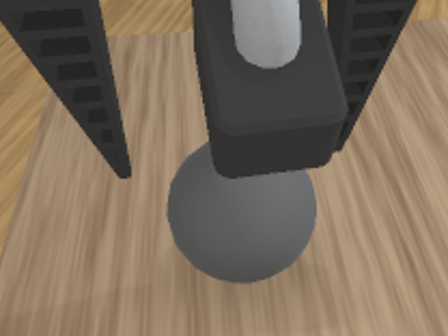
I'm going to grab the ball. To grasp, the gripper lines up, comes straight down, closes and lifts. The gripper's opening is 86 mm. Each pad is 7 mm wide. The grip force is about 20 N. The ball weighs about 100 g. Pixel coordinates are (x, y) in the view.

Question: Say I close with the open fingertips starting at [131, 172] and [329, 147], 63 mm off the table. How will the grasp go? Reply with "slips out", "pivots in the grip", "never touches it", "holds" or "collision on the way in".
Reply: slips out
